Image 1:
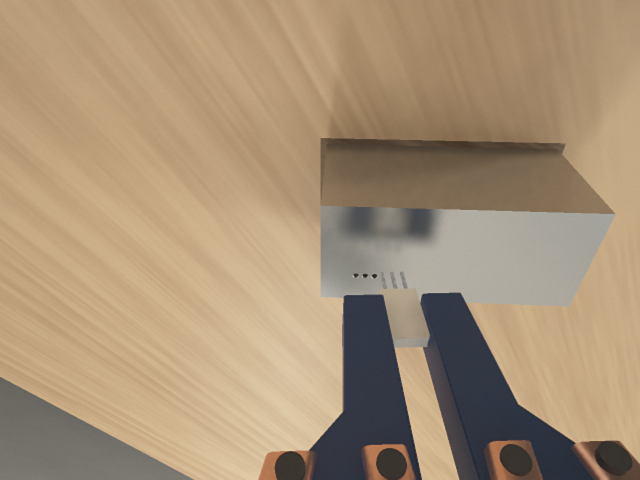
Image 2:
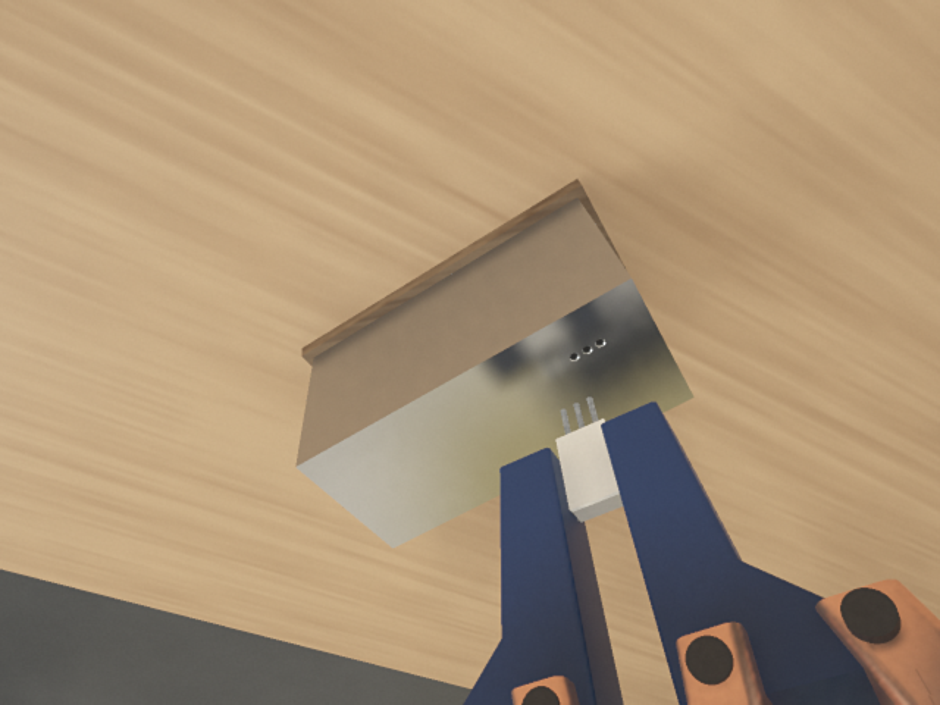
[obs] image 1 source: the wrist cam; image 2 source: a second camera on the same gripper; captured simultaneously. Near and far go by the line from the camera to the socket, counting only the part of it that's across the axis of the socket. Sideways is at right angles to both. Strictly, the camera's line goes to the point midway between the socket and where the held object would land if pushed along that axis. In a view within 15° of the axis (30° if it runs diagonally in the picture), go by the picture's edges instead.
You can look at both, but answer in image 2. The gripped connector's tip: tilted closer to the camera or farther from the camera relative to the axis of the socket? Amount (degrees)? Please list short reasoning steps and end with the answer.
Tip at [576, 404]
20 mm back along its center line: [598, 495]
If it were straight, that would be at [609, 491]
The difference has a component of 0.6 px farther from the camera
At about 4.41 px/mm, that's 0.6 / 4.41 = 0.1 mm
Its rear end leans asin(0.1 / 20) = 0° that way
Final answer: 0°
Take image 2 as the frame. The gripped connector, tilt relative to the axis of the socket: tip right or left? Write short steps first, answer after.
Tip at [576, 404]
20 mm back along its center line: [598, 495]
If it were straight, that would be at [609, 491]
The difference has a component of 11.7 px left
At about 6.77 px/mm, that's 11.7 / 6.77 = 1.7 mm
Its rear end leans asin(1.7 / 20) = 5° that way, so its tip points right
Final answer: Right
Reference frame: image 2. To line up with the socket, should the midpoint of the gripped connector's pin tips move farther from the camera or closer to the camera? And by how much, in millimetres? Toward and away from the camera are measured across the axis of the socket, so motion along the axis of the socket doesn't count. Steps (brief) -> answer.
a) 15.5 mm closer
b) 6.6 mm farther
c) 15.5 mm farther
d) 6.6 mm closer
Image 2: tip at [576, 404], socket at [587, 350]
Image 1: tip at [391, 273], socket at [365, 276]
Let g be the gap along the axis, d the offset away from image 2's camera, and s the offset to the right in image 2
s ≈ -5.4 mm
In image 2 it looks 8.0 mm out along the axis: 0.63 g + 0.78 d + 0.03 s = 8.0
In image 1 it looks -0.5 mm out along the axis: 0.67 g - 0.72 d - 0.18 s = -0.5
Solving: g = 4.8 mm, d = 6.6 mm
Final answer: d
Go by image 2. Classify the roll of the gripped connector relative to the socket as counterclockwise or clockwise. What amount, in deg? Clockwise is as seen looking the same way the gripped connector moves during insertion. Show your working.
Across its tip, its midline runs from [560, 411] to [592, 397]
Matched to the socket, that would run from [560, 411] to [592, 397]
So it's rolled about 0°
Final answer: 0°
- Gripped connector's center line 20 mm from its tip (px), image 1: [407, 335]
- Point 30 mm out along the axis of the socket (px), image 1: [369, 369]
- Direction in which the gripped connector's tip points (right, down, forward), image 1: [-0.03, -0.61, 0.79]
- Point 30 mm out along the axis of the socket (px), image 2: [645, 477]
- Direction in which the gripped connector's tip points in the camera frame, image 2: [-0.03, -0.61, 0.79]
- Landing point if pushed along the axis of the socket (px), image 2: [569, 387]
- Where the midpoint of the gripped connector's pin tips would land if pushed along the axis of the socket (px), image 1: [390, 260]
